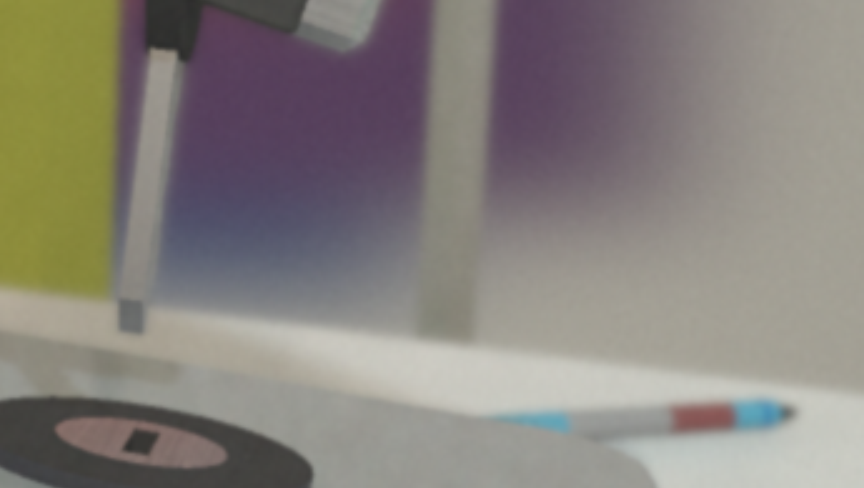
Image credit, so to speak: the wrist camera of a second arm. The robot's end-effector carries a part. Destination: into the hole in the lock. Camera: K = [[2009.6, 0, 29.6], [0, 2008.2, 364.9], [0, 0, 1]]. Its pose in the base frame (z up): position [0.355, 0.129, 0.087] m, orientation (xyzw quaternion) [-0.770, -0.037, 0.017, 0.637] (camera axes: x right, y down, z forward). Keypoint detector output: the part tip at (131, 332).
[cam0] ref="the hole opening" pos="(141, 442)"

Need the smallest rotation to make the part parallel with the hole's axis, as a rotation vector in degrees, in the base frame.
[7, 2, -1]
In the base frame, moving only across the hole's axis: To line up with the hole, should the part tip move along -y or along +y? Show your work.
Move right ≈ 2.3 mm, along [0.99, 0.00, -0.13]
Move farther from the camera ≈ -2.2 mm, along [0.01, 1.00, 0.01]
y: 2.3 × 0.0 + -2.2 × 1.0 = -2.2 mm
=> -y
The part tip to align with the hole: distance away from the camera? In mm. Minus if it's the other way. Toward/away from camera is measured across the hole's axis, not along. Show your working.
Tip at (131, 332), hole at (141, 442)
Gap along the axis ≈ 8.7 mm
Pushed straight in, it lands at (115, 431)
Its miss has a component of 6.2 px farther from the camera
Scale that way ≈ 2.79 px/mm
Offset = 6.2 / 2.79 = 2.2 mm
=> -2.2
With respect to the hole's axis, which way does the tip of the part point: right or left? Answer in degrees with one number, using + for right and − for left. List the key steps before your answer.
Tip at (131, 332)
20 mm back along its center line: (163, 95)
If it were straight, that would be at (169, 96)
The difference has a component of 6.7 px left
At about 12.11 px/mm, that's 6.7 / 12.11 = 0.6 mm
Its rear end leans asin(0.6 / 20) = 2° that way, so its tip points right
=> 2
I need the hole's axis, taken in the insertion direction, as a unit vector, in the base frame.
[-0.13, 0.01, -0.99]
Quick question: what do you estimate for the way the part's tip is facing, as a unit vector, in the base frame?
[-0.10, -0.10, -0.99]
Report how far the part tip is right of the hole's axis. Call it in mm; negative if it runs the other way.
-2.3
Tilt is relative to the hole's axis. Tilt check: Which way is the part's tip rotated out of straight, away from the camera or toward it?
The tip is rotated 7° toward the camera.
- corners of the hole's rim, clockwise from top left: (134, 428), (161, 433), (148, 456), (120, 451)
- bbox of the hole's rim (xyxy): [120, 428, 161, 456]
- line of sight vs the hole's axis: 76°
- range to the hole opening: 16.9 cm
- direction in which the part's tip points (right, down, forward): [-0.13, 0.99, 0.09]
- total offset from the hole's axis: 3.2 mm
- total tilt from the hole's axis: 7°
